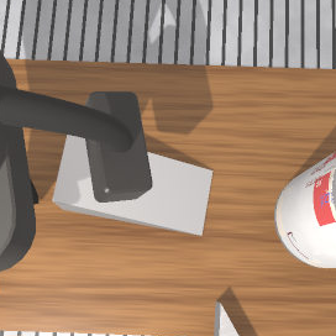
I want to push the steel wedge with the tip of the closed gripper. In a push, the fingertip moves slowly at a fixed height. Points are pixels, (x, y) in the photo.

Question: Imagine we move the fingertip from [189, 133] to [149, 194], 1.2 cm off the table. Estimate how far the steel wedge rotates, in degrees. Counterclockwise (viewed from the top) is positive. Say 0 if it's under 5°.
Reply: -32
